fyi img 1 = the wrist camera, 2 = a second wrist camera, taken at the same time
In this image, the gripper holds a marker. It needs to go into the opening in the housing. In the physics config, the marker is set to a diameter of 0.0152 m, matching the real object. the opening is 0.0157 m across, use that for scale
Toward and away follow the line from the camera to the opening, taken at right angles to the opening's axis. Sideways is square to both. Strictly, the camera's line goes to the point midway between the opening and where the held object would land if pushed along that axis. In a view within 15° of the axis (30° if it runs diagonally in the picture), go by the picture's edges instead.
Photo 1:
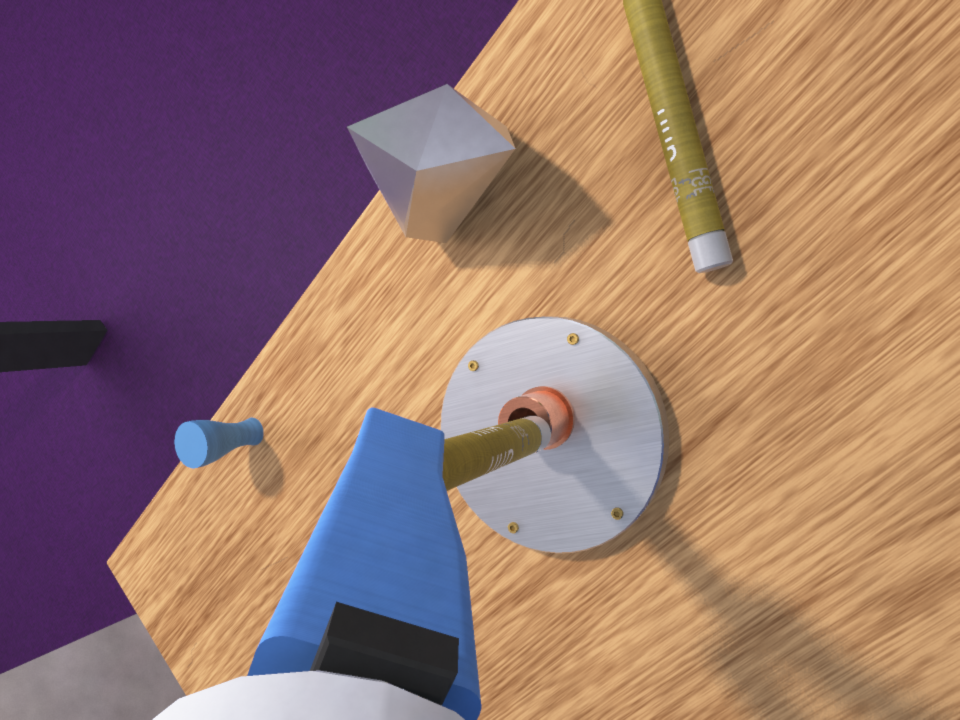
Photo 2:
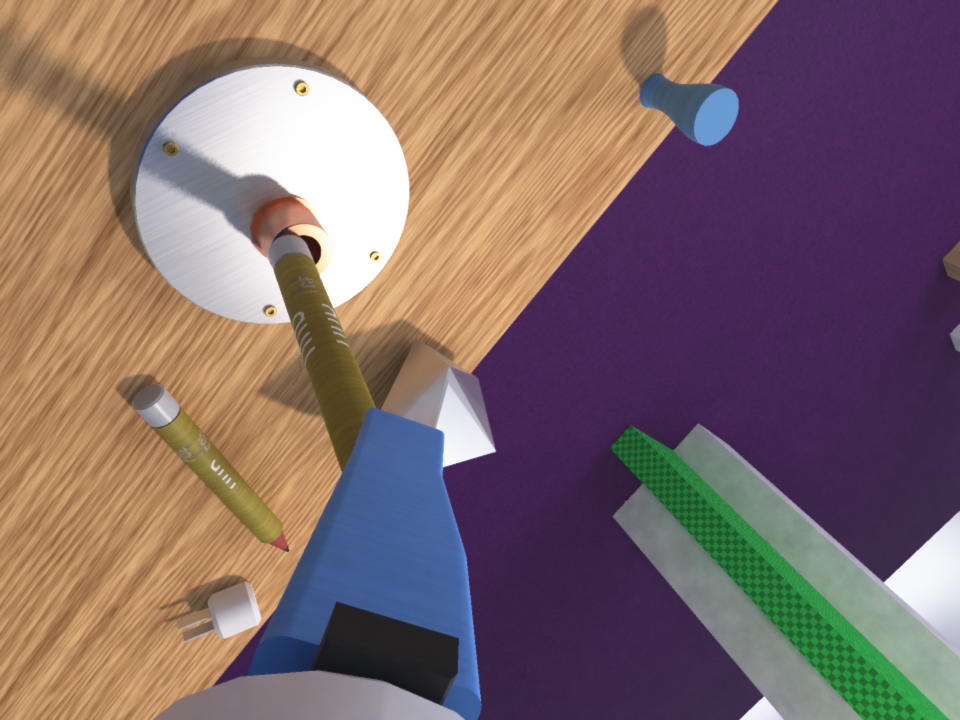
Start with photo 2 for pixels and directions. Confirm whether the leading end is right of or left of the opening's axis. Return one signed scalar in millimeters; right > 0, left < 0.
-4

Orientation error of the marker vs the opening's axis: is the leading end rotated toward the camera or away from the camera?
Toward

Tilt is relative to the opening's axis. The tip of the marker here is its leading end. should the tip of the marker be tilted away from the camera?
yes

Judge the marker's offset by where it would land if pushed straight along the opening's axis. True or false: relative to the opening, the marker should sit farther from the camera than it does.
True

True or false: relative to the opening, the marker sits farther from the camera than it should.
False
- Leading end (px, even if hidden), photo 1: (534, 433)
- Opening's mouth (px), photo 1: (524, 425)
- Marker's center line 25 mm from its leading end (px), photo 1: (514, 440)
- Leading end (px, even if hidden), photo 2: (288, 251)
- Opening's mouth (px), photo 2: (302, 253)
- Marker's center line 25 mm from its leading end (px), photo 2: (301, 286)
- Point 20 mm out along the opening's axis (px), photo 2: (317, 277)
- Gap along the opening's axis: 1 mm
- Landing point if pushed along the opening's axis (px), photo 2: (287, 250)
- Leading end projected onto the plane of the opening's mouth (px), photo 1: (535, 433)
